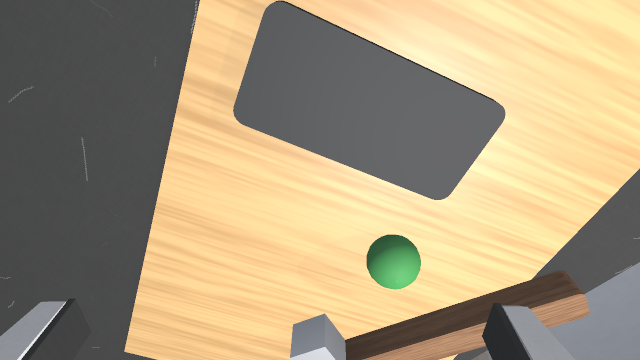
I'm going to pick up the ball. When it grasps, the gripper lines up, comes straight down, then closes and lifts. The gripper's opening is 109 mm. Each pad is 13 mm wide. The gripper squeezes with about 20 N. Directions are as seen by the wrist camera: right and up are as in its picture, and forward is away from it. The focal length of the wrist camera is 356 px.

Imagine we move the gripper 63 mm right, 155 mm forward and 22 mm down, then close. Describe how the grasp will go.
It's held firmly, and lifts cleanly.
